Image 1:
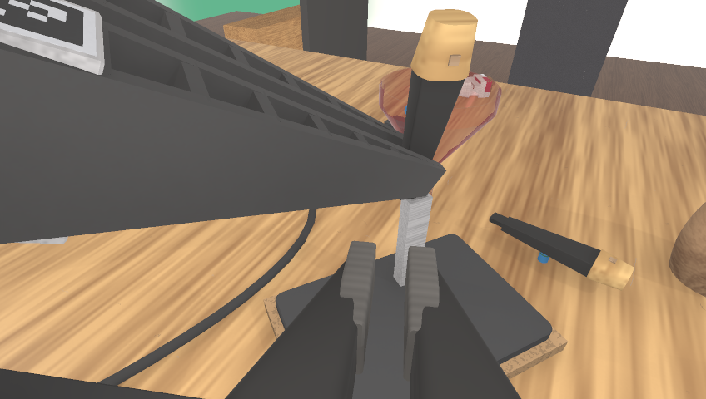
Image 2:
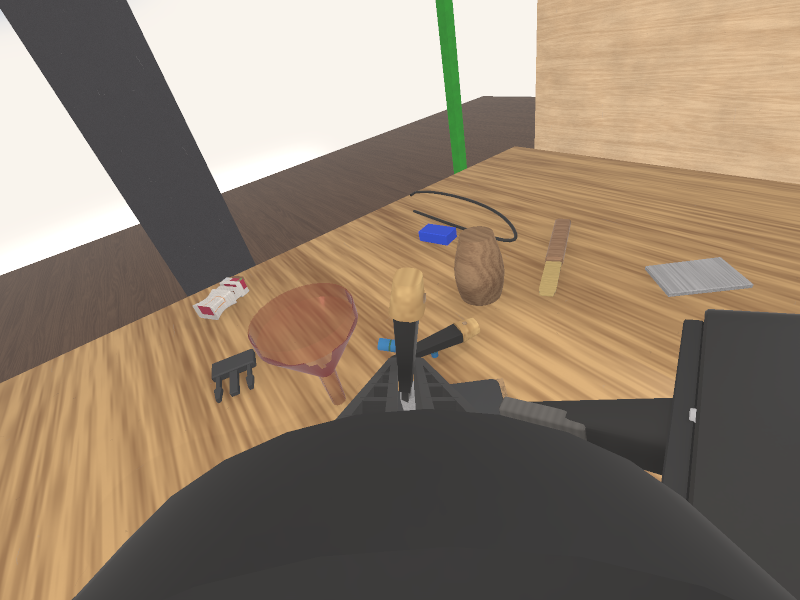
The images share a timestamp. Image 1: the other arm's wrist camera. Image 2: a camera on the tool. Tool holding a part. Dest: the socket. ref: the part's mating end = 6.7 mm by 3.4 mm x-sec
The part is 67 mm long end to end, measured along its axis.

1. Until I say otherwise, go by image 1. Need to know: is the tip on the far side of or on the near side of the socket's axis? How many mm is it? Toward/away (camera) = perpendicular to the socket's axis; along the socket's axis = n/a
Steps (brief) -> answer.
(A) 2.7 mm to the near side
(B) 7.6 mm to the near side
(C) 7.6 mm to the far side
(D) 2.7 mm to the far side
Image 1: tip at (406, 196), socket at (417, 196)
Image 2: tip at (406, 396), socket at (407, 390)
Let g be the gap along the axis, d the offset away from image 1's camera, and s the offset to the right in image 1
s ≈ -4.2 mm
In image 1 it looks -0.6 mm out along the axis: 0.82 g + 0.58 d + 0.01 s = -0.6
In image 2 it looks -1.3 mm across the axis (right is positive): -0.67 d + 0.74 s = -1.3
Solving: g = 1.2 mm, d = -2.7 mm
Final answer: A
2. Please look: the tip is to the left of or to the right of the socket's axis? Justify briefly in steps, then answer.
Tip at (406, 196), socket at (417, 196)
Gap along the axis ≈ 1.2 mm
Pushed straight in, it lands at (405, 198)
Its miss has a component of 10.9 px left
Scale that way ≈ 2.62 px/mm
Offset = 10.9 / 2.62 = 4.2 mm
Final answer: left
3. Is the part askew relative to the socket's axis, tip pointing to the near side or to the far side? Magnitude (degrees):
9° to the far side
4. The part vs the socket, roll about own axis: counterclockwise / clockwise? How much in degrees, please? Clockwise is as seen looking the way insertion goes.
11° clockwise
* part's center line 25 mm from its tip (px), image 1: (419, 144)
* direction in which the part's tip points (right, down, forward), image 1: [-0.07, 0.69, 0.72]
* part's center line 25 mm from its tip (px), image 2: (406, 358)
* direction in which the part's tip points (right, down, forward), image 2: [0.00, 0.80, 0.60]
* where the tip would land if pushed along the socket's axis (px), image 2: (406, 398)
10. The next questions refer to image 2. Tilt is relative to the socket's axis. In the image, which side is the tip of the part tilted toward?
Left
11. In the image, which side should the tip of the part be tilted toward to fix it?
Right
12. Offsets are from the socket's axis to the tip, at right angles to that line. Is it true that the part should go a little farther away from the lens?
Yes
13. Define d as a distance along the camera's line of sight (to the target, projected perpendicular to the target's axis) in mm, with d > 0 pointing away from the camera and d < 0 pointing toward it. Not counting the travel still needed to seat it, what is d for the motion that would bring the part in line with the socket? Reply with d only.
4.7
